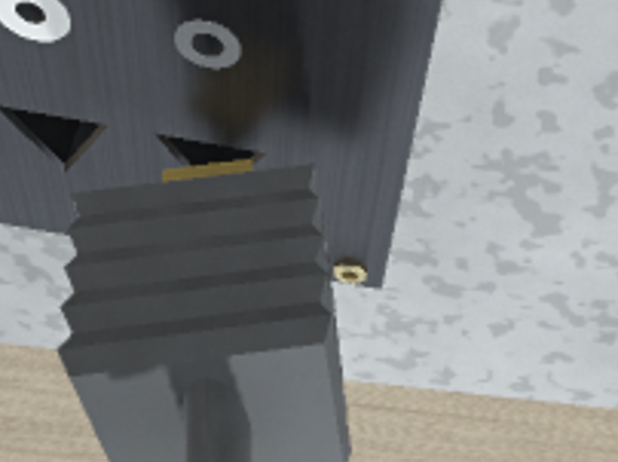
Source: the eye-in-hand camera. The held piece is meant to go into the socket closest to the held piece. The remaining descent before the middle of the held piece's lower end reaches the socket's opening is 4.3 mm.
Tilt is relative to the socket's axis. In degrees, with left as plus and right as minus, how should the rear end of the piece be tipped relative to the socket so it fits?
+12°
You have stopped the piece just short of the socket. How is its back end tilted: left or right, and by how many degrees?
Right, 12°
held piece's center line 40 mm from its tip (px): [218, 434]
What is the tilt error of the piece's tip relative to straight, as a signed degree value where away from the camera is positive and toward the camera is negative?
+10°
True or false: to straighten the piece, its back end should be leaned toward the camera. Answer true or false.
false
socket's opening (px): [210, 163]
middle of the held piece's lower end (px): [211, 181]
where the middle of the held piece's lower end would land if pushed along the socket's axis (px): [218, 156]
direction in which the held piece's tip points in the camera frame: [-0.14, -0.75, 0.65]
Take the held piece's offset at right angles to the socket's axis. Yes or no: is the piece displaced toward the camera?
Yes
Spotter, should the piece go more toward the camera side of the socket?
No
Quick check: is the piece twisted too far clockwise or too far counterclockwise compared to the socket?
counterclockwise
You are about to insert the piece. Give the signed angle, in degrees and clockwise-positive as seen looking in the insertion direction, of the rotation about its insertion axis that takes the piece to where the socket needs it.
+9°
